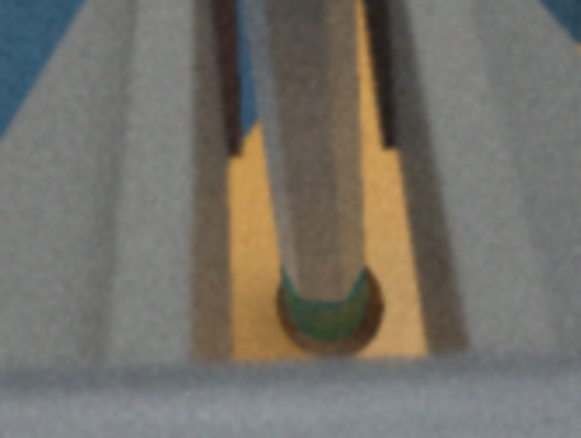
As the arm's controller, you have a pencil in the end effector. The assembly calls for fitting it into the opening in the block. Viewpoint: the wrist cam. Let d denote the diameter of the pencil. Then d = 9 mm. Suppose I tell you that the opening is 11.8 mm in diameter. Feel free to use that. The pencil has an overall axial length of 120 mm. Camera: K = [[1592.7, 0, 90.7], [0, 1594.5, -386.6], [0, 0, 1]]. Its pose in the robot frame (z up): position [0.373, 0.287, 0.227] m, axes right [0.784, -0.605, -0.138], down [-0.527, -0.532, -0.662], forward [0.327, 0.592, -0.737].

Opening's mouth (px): [329, 303]
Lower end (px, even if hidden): [325, 301]
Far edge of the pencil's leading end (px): [323, 269]
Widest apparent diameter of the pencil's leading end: 66 px
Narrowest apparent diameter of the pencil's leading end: 62 px
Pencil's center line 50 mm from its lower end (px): [308, 100]
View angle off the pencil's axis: 19°
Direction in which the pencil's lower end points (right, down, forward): [0.14, 0.66, 0.73]
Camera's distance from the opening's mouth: 19.2 cm
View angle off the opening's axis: 18°
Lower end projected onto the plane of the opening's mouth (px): [325, 302]
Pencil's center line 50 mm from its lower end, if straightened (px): [308, 102]

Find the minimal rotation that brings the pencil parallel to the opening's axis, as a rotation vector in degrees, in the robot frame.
[0, 0, 0]

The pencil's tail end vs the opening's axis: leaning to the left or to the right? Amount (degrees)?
0°

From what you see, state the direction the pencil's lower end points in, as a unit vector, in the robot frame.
[0.00, 0.00, -1.00]
